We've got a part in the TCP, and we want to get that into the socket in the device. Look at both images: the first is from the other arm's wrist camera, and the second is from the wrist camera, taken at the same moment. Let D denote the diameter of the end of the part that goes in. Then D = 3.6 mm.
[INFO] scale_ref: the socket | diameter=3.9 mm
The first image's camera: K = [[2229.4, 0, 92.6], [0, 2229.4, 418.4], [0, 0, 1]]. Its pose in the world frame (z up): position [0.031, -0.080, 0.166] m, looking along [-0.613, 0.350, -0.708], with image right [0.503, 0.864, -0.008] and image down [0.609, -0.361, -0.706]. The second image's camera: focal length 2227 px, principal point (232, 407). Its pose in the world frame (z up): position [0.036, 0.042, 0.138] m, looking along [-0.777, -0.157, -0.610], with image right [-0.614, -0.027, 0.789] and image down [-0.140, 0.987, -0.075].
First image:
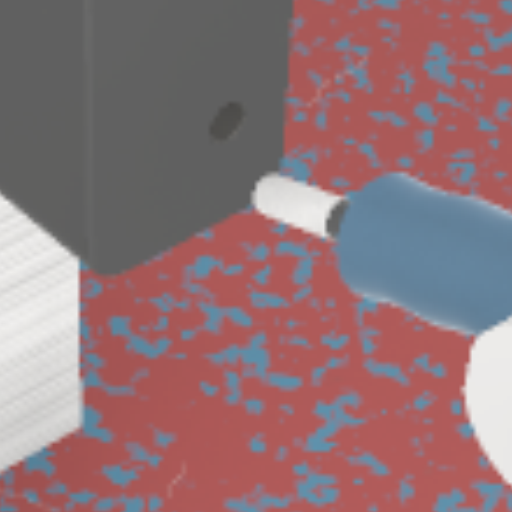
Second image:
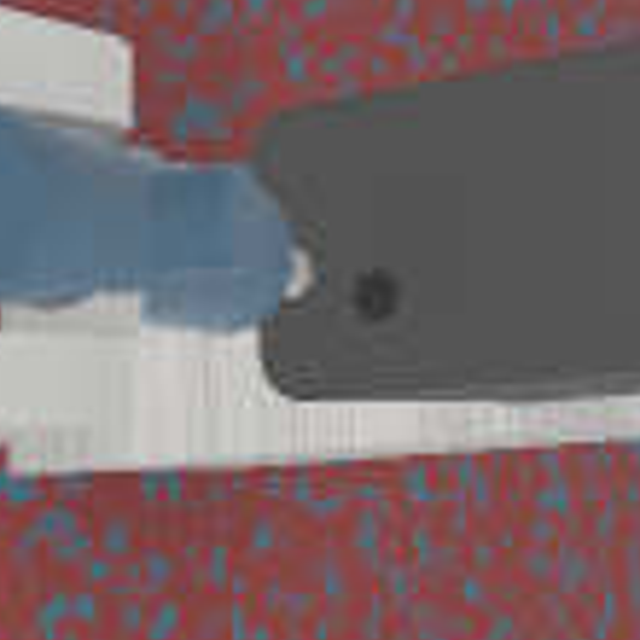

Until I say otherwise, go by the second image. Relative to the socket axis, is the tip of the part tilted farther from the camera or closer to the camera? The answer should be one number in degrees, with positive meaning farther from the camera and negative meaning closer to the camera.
+17.4
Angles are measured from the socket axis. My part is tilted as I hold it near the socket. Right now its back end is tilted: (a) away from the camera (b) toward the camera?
b
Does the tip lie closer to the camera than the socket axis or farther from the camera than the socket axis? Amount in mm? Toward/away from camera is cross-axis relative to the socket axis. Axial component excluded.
3 mm farther
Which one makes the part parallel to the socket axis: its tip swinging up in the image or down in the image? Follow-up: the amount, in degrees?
2.5 degrees up
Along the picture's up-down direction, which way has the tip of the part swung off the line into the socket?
Downward
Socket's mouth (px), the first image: (227, 122)
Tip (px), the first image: (268, 194)
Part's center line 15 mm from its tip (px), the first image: (389, 237)
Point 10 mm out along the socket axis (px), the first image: (304, 178)
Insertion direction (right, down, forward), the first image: [-0.62, -0.55, 0.56]
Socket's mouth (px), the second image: (375, 295)
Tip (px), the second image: (289, 272)
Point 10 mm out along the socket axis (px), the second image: (297, 289)
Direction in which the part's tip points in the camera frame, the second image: [0.35, 0.02, 0.94]
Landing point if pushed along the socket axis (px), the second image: (347, 277)
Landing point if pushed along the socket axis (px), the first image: (212, 152)
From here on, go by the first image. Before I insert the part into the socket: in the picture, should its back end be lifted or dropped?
Dropped
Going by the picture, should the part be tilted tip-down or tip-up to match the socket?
tip-up
